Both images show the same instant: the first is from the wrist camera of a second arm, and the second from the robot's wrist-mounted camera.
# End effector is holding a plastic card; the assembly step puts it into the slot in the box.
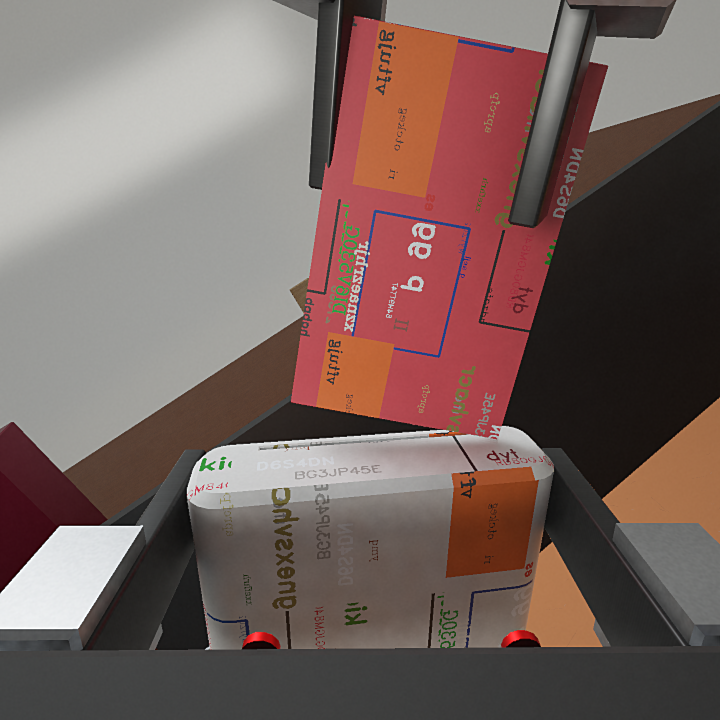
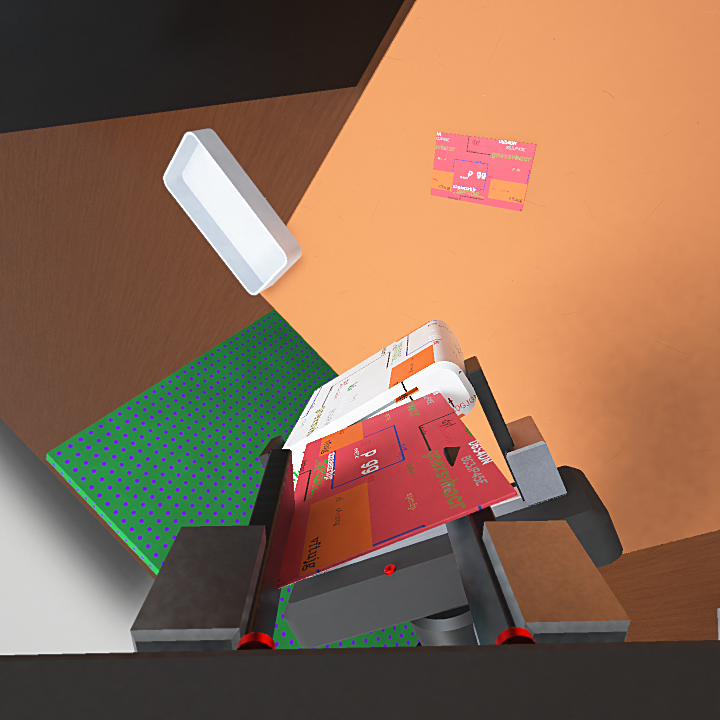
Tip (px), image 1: [394, 420]
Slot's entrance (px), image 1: [367, 440]
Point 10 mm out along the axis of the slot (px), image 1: [367, 405]
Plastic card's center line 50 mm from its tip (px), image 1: [438, 221]
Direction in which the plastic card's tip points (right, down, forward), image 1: [-0.18, 0.94, 0.30]
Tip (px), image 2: [372, 418]
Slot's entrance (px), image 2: [358, 422]
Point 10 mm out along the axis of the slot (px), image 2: [355, 433]
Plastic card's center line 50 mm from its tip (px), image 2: [380, 471]
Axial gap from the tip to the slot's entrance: 5 mm
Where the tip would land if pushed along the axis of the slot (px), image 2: [373, 412]
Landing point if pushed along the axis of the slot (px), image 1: [393, 437]
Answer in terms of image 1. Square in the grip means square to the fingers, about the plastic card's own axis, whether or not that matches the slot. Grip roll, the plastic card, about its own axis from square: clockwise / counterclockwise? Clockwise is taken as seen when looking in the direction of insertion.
Counterclockwise
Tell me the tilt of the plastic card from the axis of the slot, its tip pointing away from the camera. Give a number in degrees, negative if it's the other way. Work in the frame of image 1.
-3.8
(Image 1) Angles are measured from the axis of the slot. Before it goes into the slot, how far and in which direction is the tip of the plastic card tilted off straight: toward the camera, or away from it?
3.8° toward the camera
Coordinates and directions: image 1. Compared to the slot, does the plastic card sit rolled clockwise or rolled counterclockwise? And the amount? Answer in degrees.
Clockwise, 10.9 degrees
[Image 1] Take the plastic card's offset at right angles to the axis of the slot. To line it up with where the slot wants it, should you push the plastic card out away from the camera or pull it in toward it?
Pull in
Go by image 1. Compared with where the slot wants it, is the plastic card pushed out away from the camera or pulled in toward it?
Pushed out
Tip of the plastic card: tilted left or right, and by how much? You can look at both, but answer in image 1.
Left by 9.8°
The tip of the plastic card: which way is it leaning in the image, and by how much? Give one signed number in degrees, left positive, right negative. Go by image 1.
9.8°
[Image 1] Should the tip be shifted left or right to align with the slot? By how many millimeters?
Left, 7 mm
